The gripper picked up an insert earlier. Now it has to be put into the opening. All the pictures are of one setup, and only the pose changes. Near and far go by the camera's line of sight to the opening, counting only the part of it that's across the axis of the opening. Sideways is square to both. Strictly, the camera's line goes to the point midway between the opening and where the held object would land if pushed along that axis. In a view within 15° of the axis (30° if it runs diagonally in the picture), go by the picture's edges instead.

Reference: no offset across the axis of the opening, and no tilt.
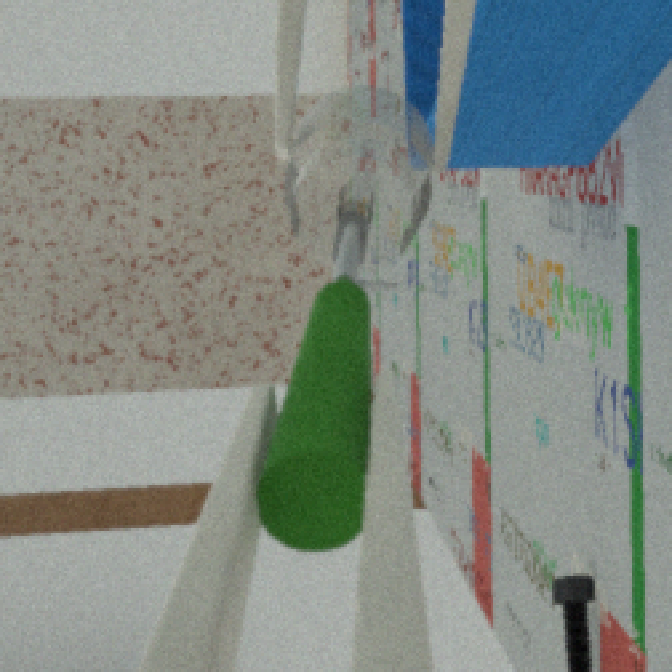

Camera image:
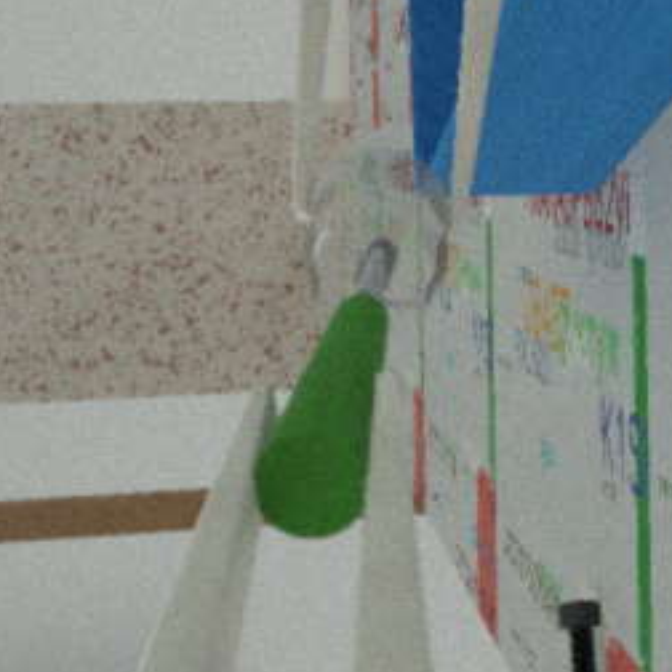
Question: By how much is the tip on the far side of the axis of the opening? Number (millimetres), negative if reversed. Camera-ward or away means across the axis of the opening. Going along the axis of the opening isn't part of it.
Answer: -5.4

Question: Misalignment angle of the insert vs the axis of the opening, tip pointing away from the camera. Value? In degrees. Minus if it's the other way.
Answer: +4

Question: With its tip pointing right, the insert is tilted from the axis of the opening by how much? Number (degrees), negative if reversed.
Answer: +4

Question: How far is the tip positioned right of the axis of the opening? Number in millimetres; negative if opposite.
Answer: +0.7

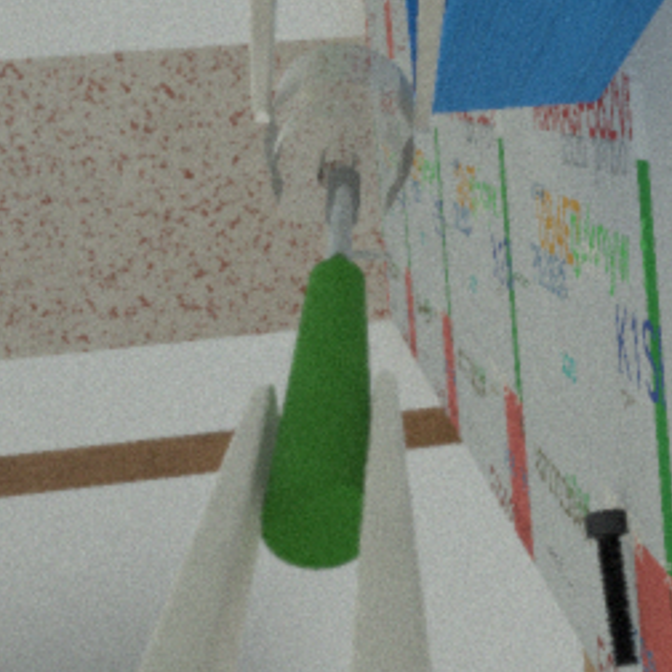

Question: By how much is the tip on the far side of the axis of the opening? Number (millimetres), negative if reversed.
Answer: -0.8

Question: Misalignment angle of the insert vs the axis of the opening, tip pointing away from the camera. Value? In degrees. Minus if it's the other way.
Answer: -6

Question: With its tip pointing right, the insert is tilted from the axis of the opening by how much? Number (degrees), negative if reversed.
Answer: -1

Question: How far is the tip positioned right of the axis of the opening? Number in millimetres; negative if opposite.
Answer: +1.1

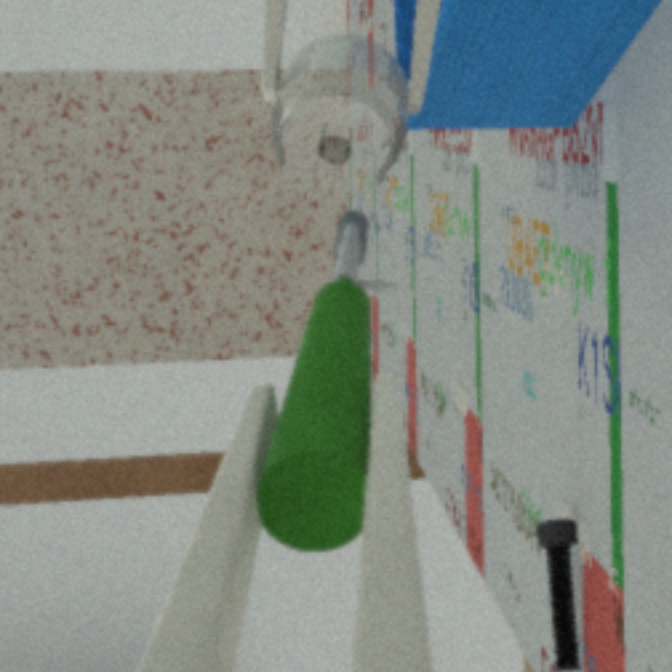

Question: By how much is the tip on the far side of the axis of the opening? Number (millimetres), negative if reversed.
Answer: -0.8

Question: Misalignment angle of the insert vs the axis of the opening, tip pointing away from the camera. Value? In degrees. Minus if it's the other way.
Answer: +1

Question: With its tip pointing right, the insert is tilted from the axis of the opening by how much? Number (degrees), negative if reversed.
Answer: 0

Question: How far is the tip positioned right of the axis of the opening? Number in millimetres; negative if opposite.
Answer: +3.7

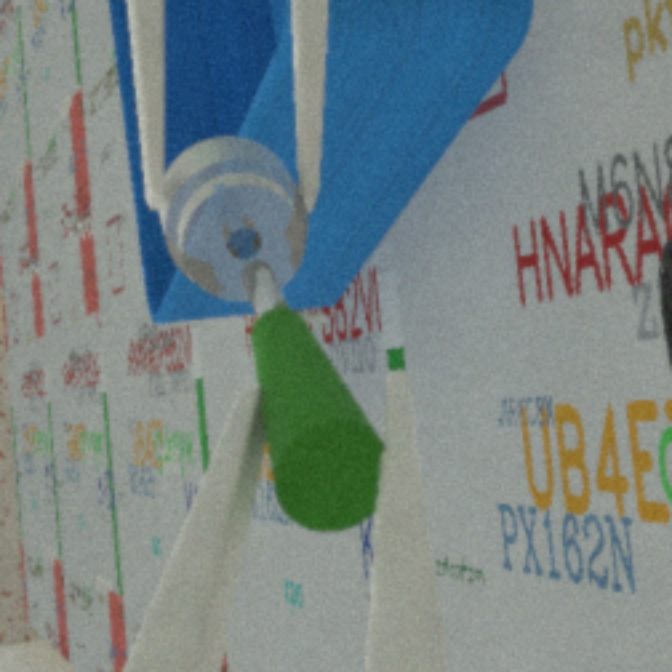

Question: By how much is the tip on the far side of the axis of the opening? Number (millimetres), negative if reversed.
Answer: -0.1

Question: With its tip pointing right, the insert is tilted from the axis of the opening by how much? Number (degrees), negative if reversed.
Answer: 0

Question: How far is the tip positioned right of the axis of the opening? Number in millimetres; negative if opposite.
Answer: 0.0

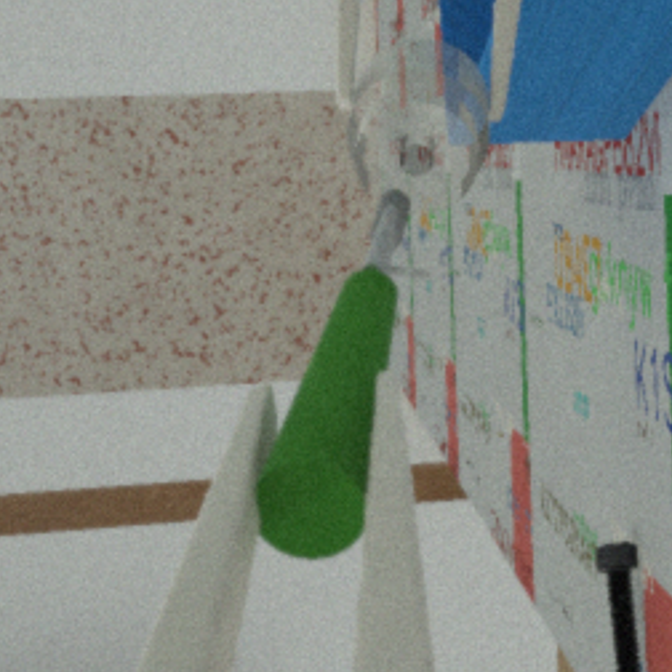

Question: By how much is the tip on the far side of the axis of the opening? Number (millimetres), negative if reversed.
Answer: +1.4

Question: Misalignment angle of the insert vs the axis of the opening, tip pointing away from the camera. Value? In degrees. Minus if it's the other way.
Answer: -4

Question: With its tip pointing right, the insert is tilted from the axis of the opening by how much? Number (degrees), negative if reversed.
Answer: +4

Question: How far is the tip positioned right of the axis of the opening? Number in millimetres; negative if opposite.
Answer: -2.1

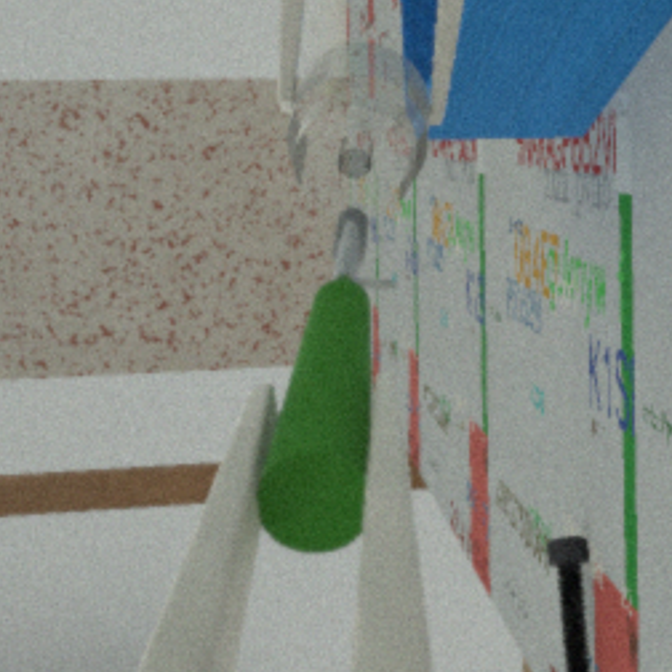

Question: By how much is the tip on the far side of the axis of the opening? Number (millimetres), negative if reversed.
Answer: +1.4

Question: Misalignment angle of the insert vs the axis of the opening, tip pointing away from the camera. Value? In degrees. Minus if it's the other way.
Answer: 0

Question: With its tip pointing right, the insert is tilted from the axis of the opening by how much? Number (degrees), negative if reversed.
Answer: 0

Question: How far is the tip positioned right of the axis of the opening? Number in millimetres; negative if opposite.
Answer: +0.8

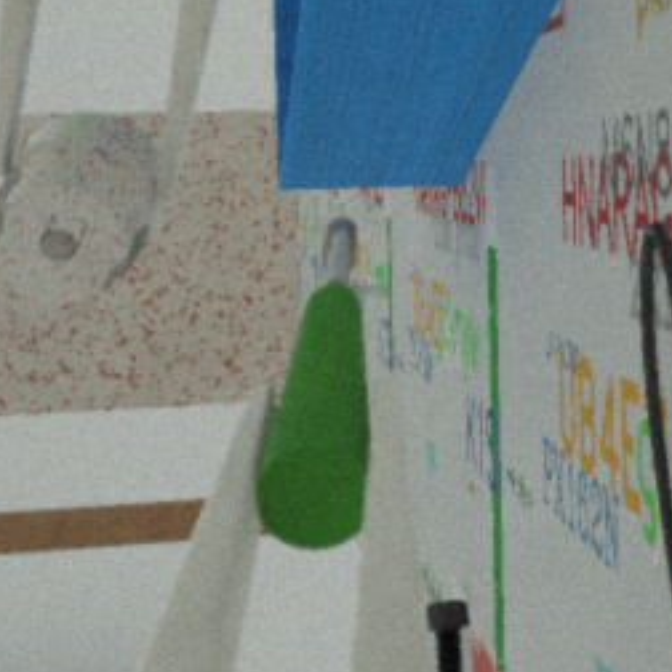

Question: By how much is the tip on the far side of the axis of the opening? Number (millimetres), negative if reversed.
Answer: -11.9

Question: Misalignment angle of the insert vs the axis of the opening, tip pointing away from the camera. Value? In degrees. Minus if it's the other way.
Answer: +1

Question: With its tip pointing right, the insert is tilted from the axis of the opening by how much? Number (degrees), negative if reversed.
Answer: 0

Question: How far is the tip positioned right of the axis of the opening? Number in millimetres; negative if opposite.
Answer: +30.7
